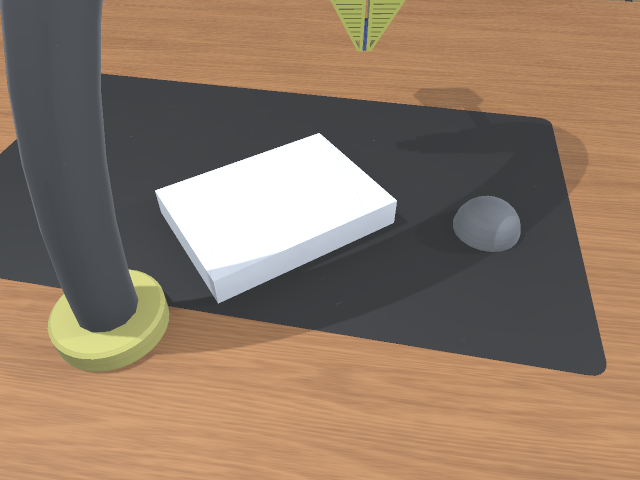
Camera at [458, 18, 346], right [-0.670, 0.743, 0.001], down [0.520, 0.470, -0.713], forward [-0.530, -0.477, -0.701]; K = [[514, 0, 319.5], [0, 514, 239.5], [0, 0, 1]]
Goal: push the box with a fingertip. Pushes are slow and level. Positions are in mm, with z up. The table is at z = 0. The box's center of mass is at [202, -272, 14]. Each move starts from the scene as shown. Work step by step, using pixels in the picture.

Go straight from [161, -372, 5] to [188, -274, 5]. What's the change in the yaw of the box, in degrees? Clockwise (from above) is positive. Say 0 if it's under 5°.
Center of mass: [275, 206]
Path: [240, 157] to [284, 206]
Looking along the push, its line passes 13 mm left of the center of mass.
Pushing on the left turns it clockwise.
Answer: 23

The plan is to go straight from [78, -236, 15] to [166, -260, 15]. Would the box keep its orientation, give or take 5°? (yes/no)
Center of mass: [275, 206]
Path: [381, 164] to [308, 193]
Looking along the push, its line passes 1 mm left of the center of mass.
That leaves almost no lever to turn it.
Answer: yes

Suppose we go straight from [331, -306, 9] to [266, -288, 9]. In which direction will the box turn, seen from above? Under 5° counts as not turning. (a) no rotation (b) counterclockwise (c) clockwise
Center of mass: [275, 206]
Path: [145, 264] to [214, 236]
Looking along the push, its line passes 1 mm right of the center of mass.
That leaves almost no lever to turn it.
Answer: a
